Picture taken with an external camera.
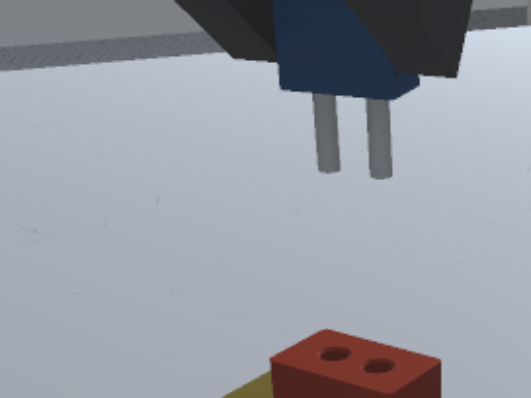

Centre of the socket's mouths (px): [355, 359]
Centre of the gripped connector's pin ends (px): [355, 172]
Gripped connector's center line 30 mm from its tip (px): [346, 18]
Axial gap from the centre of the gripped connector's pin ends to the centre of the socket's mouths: 39.9 mm
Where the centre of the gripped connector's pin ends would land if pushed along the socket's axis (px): [362, 349]
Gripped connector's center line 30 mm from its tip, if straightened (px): [348, 18]

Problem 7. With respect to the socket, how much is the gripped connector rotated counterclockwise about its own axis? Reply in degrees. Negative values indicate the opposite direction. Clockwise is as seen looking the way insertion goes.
10.6

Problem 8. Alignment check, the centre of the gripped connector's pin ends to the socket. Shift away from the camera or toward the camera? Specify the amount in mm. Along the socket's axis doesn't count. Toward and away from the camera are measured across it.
Toward, 5.5 mm

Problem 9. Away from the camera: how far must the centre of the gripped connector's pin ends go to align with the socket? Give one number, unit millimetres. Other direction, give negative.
-5.5
